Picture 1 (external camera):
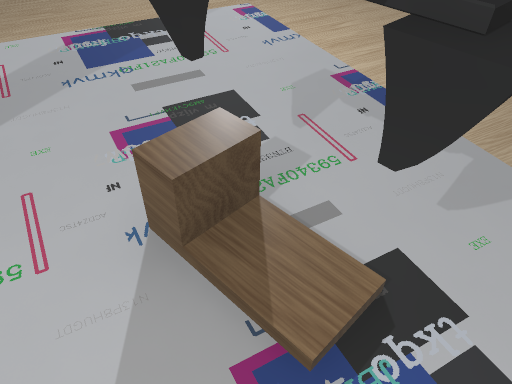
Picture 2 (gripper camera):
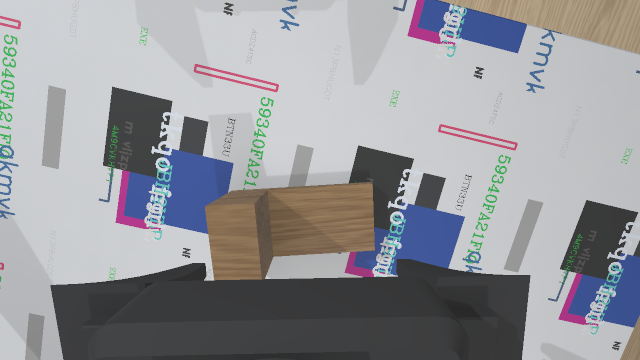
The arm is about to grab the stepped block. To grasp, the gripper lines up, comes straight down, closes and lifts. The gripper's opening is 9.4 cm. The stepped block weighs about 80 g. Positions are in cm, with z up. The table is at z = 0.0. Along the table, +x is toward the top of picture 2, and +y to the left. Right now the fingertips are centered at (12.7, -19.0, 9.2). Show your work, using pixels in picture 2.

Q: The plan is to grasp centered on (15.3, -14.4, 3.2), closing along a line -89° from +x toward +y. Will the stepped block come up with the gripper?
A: Open fingertips: (173, 194) and (308, 191)
Their height above the table: 3.2 cm
Way in: clear.
The fingers overlap it by 2.2 cm from their tips.
Width at the pads: 3.0 cm
Once gripped, the pads press on it head-on.
Weight: about 80 g
Center of mass: (271, 228), 3.0 cm horizontally from the middle of where it's gripped
The pads can hold that.
Answer: Yes.
